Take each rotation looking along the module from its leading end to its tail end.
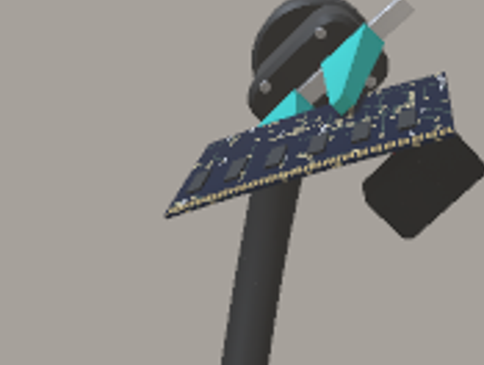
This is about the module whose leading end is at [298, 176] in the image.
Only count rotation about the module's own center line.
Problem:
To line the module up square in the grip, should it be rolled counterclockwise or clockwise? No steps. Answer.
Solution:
Counterclockwise
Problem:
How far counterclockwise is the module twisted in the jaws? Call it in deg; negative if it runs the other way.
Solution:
-24
